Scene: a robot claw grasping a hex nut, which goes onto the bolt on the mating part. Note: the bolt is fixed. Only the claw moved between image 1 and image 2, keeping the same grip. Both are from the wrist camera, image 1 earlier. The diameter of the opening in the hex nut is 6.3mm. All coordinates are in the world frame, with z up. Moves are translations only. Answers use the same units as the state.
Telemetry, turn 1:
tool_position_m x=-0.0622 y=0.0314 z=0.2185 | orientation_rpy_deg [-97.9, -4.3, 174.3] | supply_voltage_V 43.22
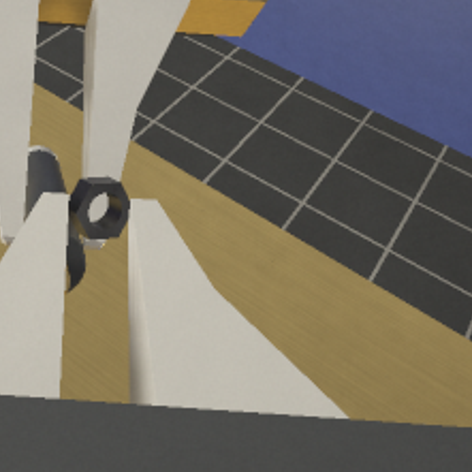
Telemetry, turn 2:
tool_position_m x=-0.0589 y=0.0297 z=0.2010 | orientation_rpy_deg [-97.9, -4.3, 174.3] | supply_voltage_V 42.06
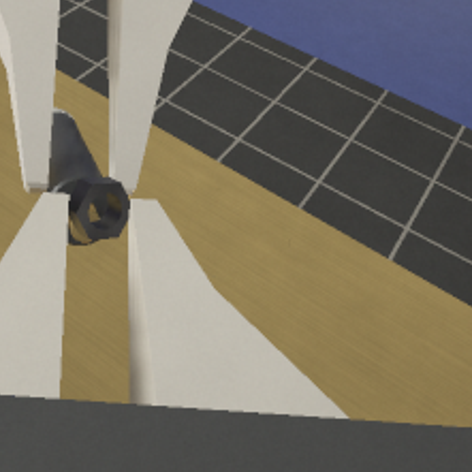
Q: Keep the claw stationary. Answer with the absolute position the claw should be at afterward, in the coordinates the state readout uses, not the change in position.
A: x=-0.0589 y=0.0297 z=0.2010
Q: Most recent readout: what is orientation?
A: [-97.9, -4.3, 174.3]
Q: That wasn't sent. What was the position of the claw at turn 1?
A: x=-0.0622 y=0.0314 z=0.2185
